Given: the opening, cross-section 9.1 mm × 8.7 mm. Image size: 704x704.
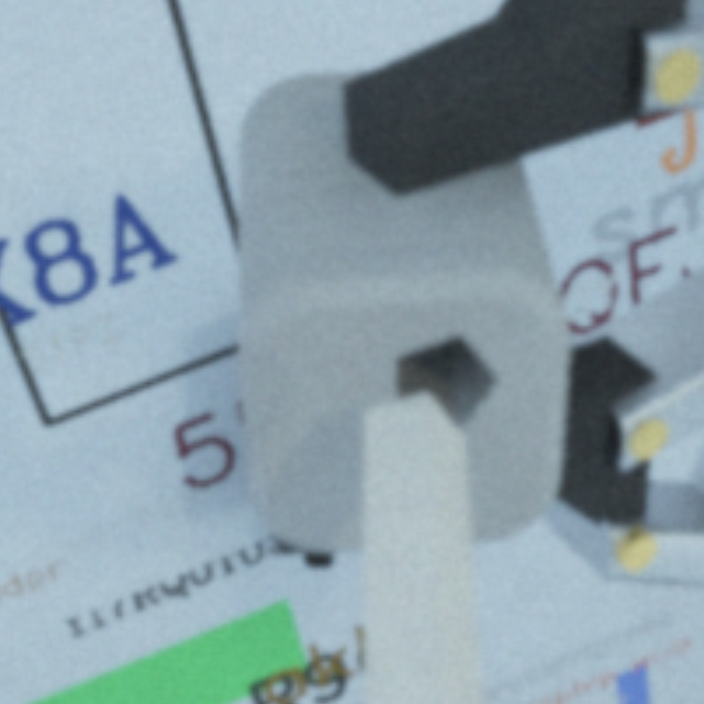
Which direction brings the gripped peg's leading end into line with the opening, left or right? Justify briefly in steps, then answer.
Tip at x=408, y=434, opening at x=442, y=385
Gap along the axis ≈ 7.6 mm
Pushed straight in, it lands at x=402, y=384
Its miss has a component of 39.9 px left
Scale that way ≈ 11.92 px/mm
Offset = 39.9 / 11.92 = 3.3 mm
So: right
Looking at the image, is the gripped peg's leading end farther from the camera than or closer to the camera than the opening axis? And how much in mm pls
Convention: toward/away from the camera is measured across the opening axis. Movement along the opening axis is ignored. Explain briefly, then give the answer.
Tip at x=408, y=434, opening at x=442, y=385
Gap along the axis ≈ 7.6 mm
Pushed straight in, it lands at x=402, y=384
Its miss has a component of 8.1 px closer to the camera
Scale that way ≈ 10.36 px/mm
Offset = 8.1 / 10.36 = 0.8 mm
So: 0.8 mm closer
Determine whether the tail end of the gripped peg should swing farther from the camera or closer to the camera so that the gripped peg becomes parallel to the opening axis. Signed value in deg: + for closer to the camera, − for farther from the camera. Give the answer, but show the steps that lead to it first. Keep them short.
If it were straight, the gripped peg would be seen about 33° from end-on
It's seen about 35° from end-on
Its tail end leans 35 - 33 = 2° farther from the camera, so its tip points closer to the camera
So: 2
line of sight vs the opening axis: 32°
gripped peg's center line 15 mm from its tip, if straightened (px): x=423, y=545
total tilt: 4°
